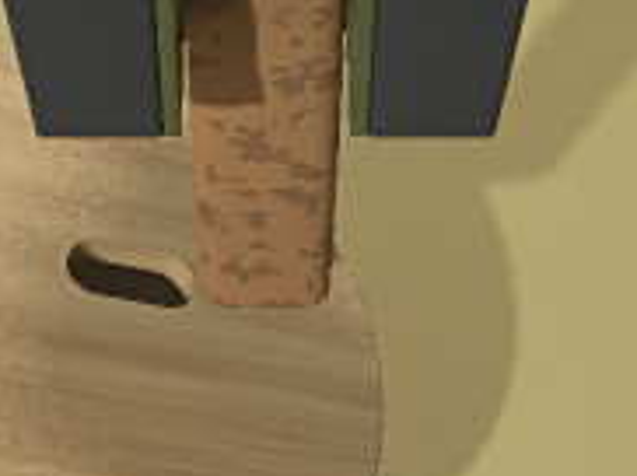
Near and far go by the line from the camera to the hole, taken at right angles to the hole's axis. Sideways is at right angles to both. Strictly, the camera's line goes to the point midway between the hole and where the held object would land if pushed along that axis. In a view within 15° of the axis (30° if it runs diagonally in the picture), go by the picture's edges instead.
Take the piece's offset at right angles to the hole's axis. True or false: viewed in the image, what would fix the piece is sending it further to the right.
False
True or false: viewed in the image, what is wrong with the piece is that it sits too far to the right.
True
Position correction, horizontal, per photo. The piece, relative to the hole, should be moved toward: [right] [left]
Left
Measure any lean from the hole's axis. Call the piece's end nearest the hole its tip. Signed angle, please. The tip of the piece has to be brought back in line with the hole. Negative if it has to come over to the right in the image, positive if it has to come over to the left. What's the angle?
19°
